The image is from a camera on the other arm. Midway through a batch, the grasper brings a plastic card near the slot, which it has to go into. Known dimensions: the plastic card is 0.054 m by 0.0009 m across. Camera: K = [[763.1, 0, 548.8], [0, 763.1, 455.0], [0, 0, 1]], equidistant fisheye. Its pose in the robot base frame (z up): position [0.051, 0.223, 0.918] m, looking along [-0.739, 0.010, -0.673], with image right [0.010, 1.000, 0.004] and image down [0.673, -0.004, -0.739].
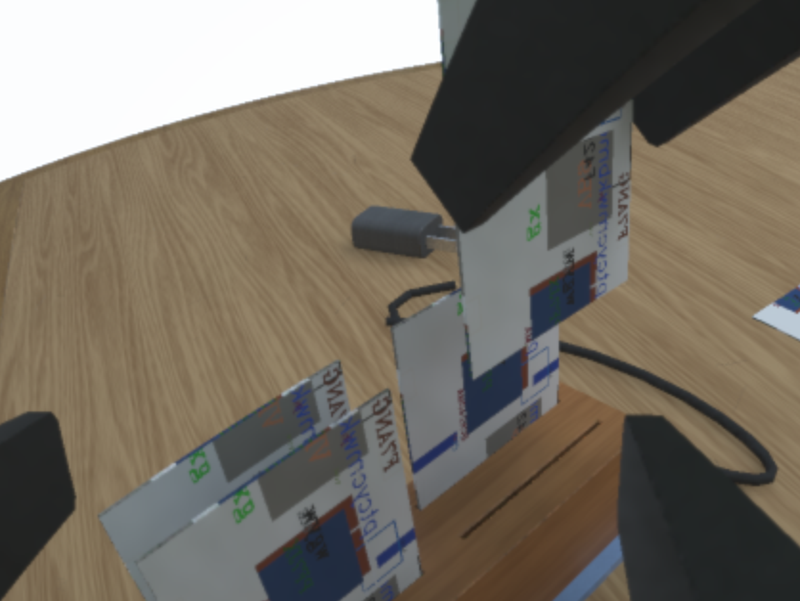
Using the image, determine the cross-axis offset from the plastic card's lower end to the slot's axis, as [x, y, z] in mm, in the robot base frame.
[4.7, -4.9, 0.0]
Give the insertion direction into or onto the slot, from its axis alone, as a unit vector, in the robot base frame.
[0.00, 0.00, -1.00]
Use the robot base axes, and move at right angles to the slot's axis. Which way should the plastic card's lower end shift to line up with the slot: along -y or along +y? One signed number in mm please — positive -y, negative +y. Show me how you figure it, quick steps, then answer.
Move right ≈ -4.8 mm, along [0.01, 1.00, 0.00]
Move farther from the camera ≈ -4.7 mm, along [-1.00, 0.01, 0.00]
y: -4.8 × 1.0 + -4.7 × 0.01 = -4.8 mm
So: 4.8
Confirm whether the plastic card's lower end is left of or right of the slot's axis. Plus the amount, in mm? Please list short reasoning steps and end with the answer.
Tip at x=556, y=324, slot at x=535, y=474
Gap along the axis ≈ 41.6 mm
Pushed straight in, it lands at x=554, y=461
Its miss has a component of 19.0 px right
Scale that way ≈ 3.93 px/mm
Offset = 19.0 / 3.93 = 4.8 mm
So: right, 4.8 mm
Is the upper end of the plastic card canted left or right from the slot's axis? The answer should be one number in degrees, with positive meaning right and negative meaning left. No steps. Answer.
-1
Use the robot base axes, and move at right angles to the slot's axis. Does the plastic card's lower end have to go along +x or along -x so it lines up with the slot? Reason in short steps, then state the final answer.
Move right ≈ -4.8 mm, along [0.01, 1.00, 0.00]
Move farther from the camera ≈ -4.7 mm, along [-1.00, 0.01, 0.00]
x: -4.8 × 0.01 + -4.7 × -1.0 = 4.7 mm
So: +x
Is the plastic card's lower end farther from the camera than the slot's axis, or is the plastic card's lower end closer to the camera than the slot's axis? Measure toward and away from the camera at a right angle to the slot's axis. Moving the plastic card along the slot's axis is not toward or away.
farther
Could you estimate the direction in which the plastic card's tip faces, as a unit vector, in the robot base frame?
[0.02, 0.03, -1.00]
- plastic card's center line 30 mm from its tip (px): x=553, y=199
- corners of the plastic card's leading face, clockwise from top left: x=474, y=376, x=621, y=281, x=624, y=282, x=477, y=377
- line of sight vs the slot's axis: 46°
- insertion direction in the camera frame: [0.00, 0.74, 0.67]
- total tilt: 2°
